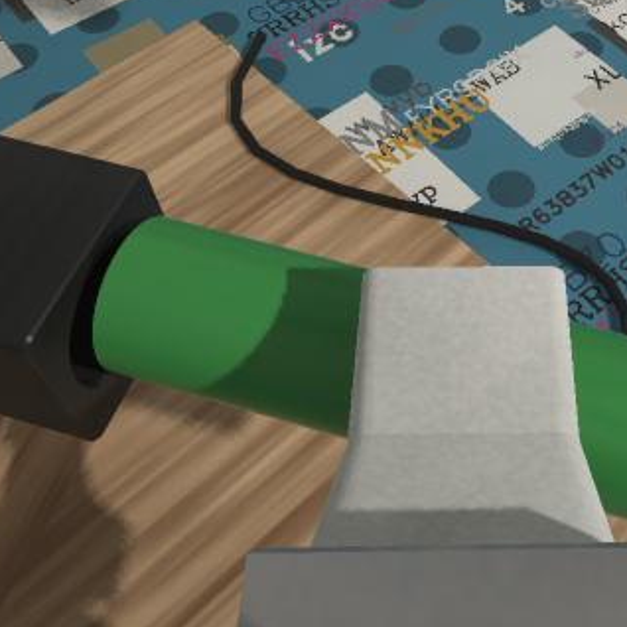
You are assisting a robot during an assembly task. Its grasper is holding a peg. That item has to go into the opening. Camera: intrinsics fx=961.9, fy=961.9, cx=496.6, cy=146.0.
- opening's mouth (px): (120, 308)
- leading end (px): (140, 293)
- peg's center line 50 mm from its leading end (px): (538, 401)
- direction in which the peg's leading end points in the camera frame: [-0.96, -0.22, 0.16]
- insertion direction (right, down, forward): [-0.96, -0.22, 0.16]
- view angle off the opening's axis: 62.7 degrees
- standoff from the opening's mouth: 4.6 mm
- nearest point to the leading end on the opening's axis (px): (153, 317)
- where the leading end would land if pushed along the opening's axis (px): (107, 284)

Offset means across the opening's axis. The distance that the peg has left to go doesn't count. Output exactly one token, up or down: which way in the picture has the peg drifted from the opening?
up

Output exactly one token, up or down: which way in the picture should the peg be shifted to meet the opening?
down

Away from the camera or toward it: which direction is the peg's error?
Toward the camera.

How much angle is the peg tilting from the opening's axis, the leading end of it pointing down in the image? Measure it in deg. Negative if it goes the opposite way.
-0.2
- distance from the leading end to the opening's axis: 5.8 mm
